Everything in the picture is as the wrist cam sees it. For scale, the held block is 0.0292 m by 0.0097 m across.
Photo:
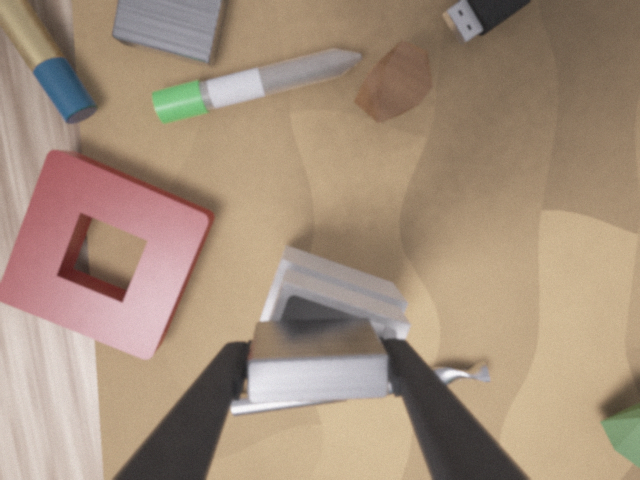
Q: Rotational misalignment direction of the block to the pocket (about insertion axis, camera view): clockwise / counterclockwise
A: counterclockwise
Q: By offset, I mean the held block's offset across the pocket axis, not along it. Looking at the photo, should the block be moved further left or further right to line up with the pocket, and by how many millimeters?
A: Further right, 6 mm
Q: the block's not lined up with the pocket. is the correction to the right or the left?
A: to the right
